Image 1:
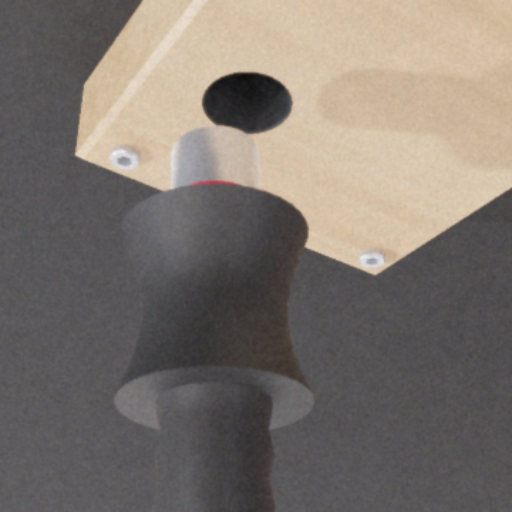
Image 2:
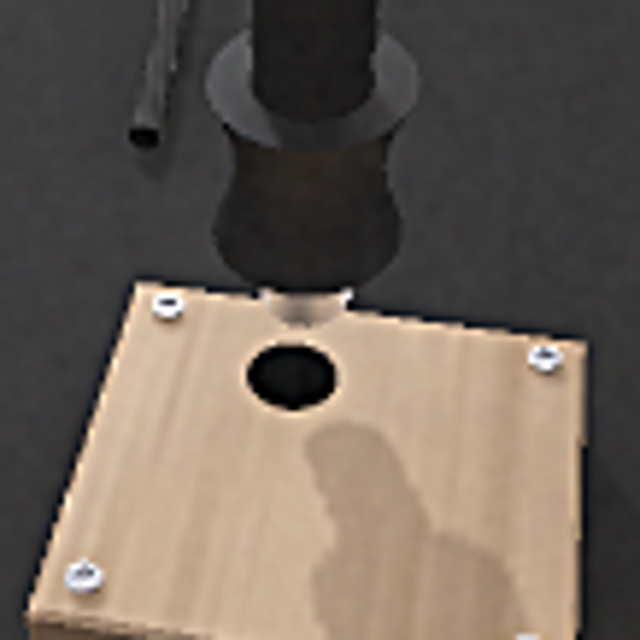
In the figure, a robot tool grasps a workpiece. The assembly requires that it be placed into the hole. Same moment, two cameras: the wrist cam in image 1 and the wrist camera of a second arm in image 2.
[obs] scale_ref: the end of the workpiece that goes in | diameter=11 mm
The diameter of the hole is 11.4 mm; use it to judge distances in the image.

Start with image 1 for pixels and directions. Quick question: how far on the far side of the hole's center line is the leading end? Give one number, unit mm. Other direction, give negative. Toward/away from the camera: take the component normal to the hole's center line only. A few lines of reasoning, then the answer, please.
Image 1: leading end at (215, 151), hole at (247, 104)
Image 2: leading end at (304, 296), hole at (292, 375)
Let g be the gap along the axis, d the offset away from image 1's camera, and s the offset to the right in image 1
s ≈ -3.8 mm
In image 1 it looks 5.7 mm out along the axis: 0.76 g + 0.65 d + 0.01 s = 5.7
In image 2 it looks 0.9 mm across the axis (right is positive): -0.91 d + 0.42 s = 0.9
Solving: g = 9.9 mm, d = -2.7 mm
Final answer: -2.7

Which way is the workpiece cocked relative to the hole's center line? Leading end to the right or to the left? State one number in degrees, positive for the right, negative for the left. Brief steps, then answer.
Leading end at (215, 151)
30 mm back along its center line: (214, 372)
If it were straight, that would be at (202, 366)
The difference has a component of 12.0 px to the right
At about 8.71 px/mm, that's 12.0 / 8.71 = 1.4 mm
Its back end leans asin(1.4 / 30) = 3° that way, so its leading end points to the left
Final answer: -3

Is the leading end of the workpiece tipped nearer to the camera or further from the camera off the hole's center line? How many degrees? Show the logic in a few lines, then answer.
If it were straight, the workpiece would be seen about 52° from end-on
It's seen about 55° from end-on
Its back end leans 55 - 52 = 3° further from the camera, so its leading end points nearer to the camera
Final answer: Nearer, 3 degrees
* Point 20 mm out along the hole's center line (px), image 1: (241, 232)
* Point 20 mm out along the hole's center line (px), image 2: (300, 260)
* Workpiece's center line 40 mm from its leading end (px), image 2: (313, 32)
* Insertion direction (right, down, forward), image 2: [0.01, 0.64, 0.76]
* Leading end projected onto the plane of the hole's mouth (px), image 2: (300, 351)
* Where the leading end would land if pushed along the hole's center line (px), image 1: (219, 88)
